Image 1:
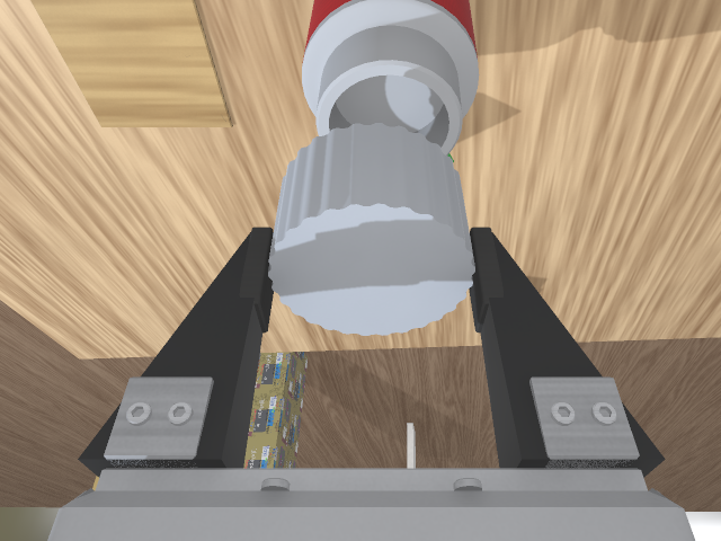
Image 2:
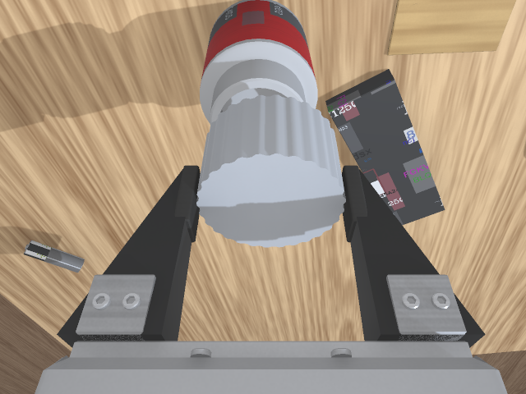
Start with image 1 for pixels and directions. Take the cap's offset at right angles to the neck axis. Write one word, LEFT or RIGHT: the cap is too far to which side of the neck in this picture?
LEFT
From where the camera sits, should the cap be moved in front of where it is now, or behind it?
in front
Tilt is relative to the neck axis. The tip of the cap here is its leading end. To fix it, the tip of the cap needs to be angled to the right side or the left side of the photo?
It needs to be angled to the right side.
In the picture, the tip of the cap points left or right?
left
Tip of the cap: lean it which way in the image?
Right
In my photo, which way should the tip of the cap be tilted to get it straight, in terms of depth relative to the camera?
Toward the camera
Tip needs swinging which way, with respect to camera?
Toward the camera.
